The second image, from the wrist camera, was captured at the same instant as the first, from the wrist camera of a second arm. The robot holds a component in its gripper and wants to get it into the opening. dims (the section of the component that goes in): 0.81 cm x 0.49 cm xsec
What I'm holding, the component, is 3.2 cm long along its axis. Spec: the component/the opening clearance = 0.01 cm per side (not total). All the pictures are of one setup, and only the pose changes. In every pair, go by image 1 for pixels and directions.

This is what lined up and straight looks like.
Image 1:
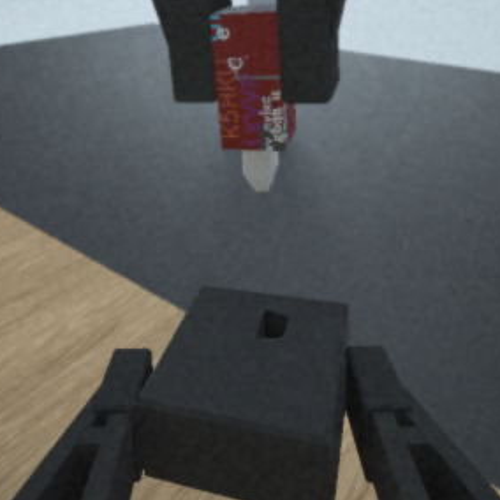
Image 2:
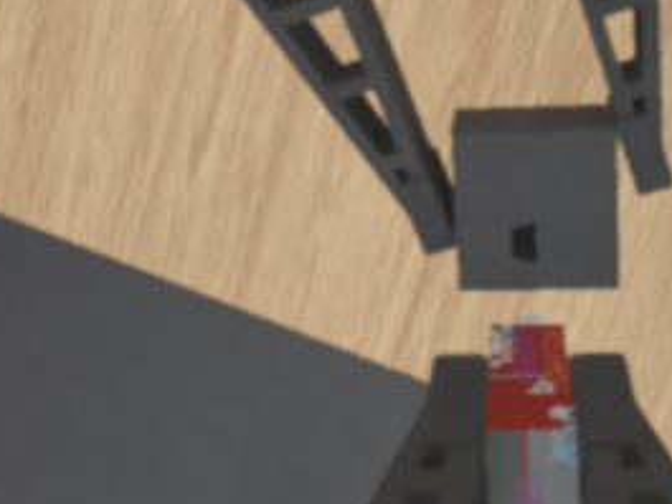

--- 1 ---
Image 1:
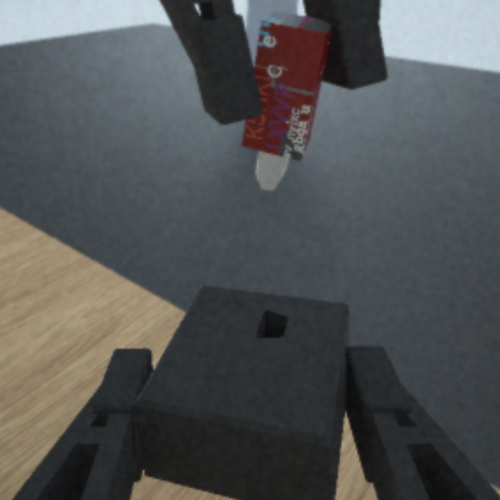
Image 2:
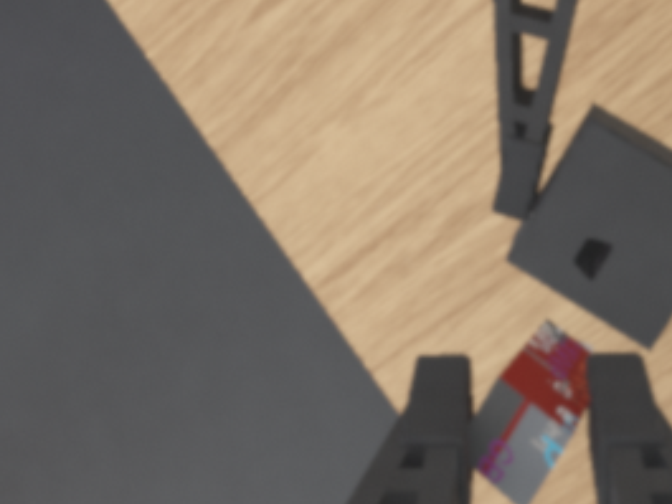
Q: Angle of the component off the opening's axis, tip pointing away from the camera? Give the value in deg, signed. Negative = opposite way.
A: +4
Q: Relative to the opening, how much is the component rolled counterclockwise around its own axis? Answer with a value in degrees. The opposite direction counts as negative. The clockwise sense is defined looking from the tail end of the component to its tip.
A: 0
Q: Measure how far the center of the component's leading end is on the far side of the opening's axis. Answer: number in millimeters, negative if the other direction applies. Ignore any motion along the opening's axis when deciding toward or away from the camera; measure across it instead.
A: +5
